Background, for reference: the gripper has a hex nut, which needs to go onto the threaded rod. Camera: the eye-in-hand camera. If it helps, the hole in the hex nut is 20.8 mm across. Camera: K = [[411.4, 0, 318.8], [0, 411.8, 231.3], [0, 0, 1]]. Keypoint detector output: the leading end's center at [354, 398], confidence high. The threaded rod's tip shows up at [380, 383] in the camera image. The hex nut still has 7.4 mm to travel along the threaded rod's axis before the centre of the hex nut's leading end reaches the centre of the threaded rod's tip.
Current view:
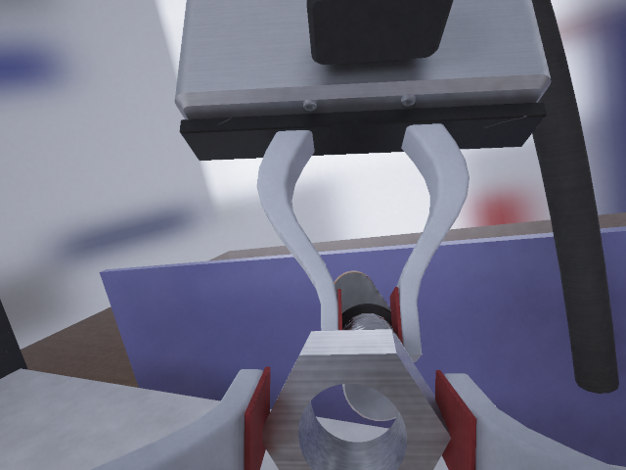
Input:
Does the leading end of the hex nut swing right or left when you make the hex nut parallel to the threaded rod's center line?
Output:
left

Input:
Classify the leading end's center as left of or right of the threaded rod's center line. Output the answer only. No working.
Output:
left

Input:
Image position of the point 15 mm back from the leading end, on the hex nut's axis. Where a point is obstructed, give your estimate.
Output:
[352, 431]

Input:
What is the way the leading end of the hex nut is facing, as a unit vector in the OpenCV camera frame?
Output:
[0.12, -0.04, 0.99]

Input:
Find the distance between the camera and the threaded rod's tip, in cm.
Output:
11.1 cm

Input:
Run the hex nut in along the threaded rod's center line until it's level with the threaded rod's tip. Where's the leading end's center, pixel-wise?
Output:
[353, 385]
